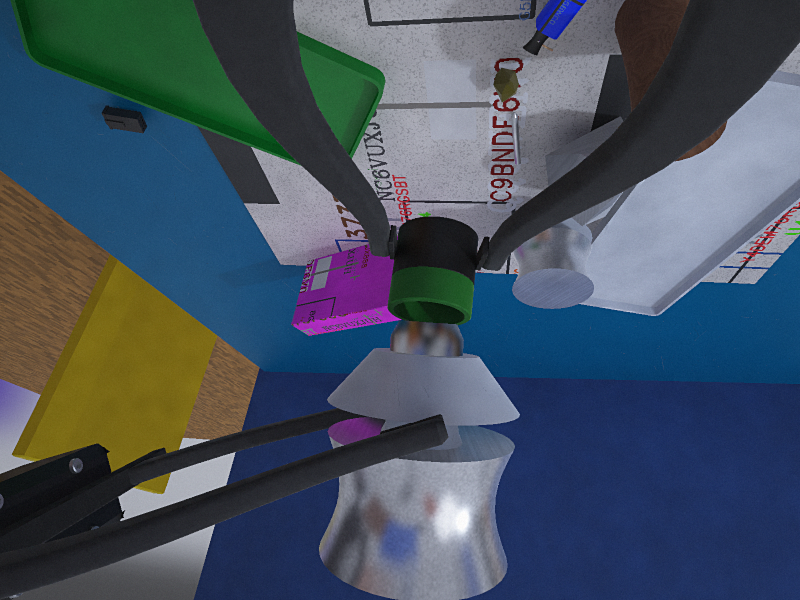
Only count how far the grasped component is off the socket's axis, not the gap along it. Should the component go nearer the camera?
No

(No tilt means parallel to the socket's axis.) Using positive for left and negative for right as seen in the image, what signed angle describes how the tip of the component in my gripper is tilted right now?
3°

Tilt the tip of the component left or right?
Right

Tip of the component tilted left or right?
Left

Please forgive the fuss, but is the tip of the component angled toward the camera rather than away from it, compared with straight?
Yes

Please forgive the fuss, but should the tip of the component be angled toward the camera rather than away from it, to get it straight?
No
